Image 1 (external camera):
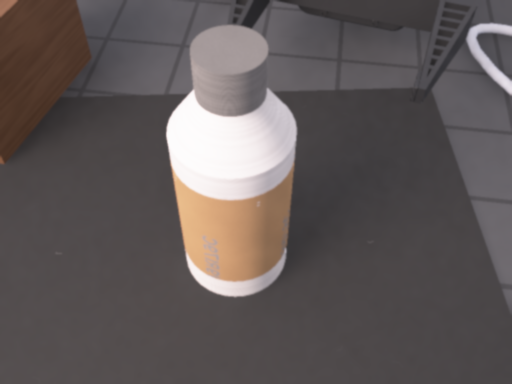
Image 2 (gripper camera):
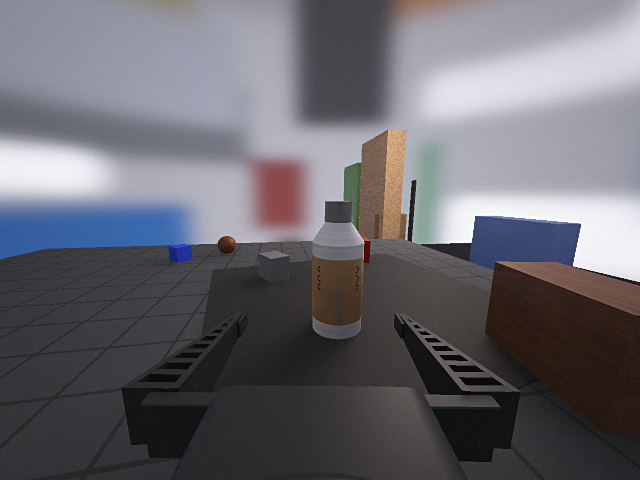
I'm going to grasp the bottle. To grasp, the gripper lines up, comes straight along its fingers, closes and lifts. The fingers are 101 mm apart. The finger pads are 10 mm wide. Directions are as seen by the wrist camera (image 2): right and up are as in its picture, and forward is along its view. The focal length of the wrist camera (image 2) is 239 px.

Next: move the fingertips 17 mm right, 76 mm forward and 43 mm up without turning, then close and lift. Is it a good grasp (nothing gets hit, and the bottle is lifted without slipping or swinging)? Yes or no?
Yes

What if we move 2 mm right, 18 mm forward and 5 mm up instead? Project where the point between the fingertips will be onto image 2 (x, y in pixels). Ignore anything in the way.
[323, 304]

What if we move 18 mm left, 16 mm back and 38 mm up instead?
[291, 266]
